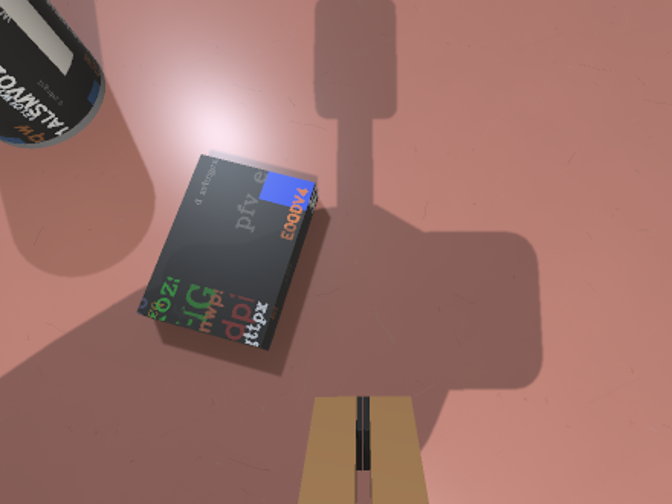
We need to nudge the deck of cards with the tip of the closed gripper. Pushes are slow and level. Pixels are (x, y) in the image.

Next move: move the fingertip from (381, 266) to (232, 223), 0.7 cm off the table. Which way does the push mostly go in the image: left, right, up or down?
left

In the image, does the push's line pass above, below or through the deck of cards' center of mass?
Above it

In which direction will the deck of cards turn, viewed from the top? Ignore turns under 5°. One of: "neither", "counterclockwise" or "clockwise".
counterclockwise
